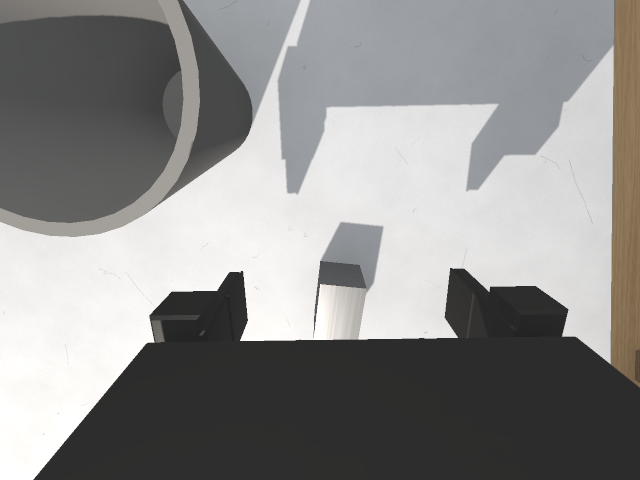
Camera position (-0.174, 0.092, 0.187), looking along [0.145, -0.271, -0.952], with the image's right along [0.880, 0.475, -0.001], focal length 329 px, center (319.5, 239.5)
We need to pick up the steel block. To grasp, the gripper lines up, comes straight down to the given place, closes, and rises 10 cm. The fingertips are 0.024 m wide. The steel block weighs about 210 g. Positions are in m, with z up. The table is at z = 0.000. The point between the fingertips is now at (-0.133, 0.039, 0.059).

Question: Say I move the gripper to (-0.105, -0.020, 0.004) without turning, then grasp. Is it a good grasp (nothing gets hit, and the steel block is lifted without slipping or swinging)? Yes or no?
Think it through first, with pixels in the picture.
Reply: Open fingertips: (265, 347) and (399, 345)
Their height above the table: 0.004 m
Way in: clear.
Between the pads: nothing. They close 0.008 m to the side of it.
Answer: No

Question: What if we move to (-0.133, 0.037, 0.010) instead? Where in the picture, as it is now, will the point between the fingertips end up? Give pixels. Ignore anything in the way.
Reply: (338, 256)

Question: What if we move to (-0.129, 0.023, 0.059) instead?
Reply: (336, 326)

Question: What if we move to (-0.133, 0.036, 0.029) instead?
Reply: (339, 271)
